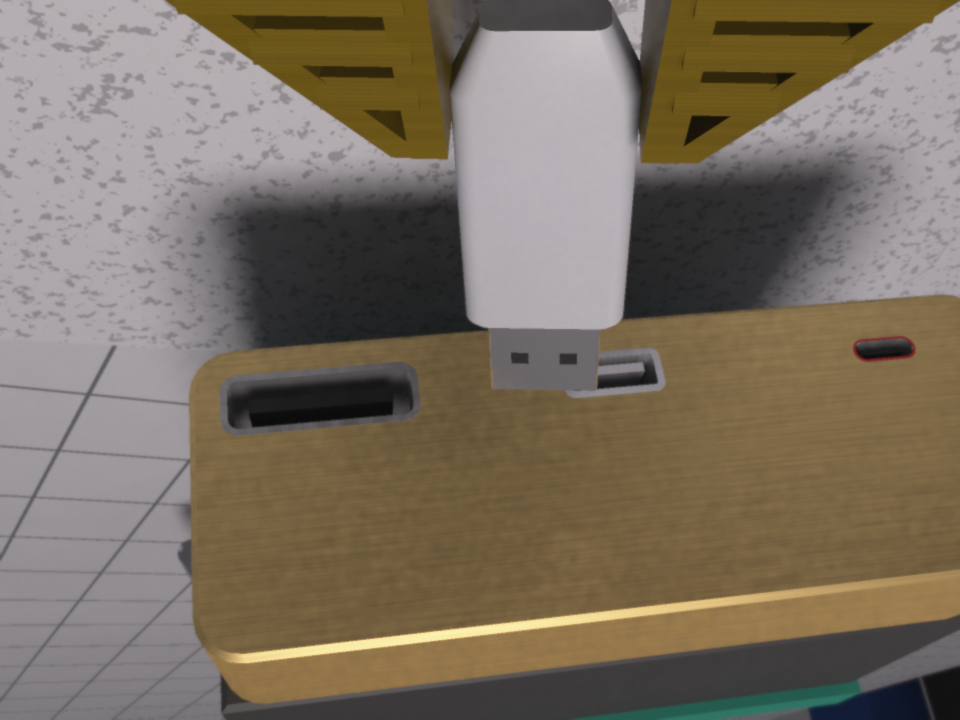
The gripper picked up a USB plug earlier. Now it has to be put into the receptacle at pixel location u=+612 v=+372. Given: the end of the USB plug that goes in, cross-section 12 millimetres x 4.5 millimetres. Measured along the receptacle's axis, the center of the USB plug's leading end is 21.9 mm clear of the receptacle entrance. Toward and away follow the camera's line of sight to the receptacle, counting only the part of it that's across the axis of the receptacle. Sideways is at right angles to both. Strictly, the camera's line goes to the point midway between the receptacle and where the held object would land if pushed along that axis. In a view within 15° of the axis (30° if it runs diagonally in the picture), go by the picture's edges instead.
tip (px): (544, 376)
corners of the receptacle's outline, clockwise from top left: (567, 361), (651, 354), (658, 384), (572, 391)
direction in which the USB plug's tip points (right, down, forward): [0.04, 0.65, 0.76]
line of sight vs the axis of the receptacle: 29°
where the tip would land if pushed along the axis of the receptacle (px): (521, 449)
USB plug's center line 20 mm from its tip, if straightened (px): (571, 286)
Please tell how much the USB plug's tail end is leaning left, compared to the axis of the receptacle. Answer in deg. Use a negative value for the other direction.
11
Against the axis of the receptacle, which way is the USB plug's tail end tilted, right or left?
left
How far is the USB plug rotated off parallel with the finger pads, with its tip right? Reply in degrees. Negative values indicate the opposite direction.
1
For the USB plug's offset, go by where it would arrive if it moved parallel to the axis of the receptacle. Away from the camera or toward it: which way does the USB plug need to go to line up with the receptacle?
away
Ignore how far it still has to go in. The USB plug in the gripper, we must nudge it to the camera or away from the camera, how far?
Away from the camera, 15.7 mm.
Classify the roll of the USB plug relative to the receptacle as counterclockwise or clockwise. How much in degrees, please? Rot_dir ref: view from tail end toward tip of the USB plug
11° clockwise
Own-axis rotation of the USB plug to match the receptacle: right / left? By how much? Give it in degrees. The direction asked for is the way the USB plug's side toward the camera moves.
11° right
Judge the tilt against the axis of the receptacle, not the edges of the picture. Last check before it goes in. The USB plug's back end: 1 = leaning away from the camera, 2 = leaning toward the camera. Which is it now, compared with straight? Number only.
1
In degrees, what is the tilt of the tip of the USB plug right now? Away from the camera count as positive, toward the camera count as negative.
-10°
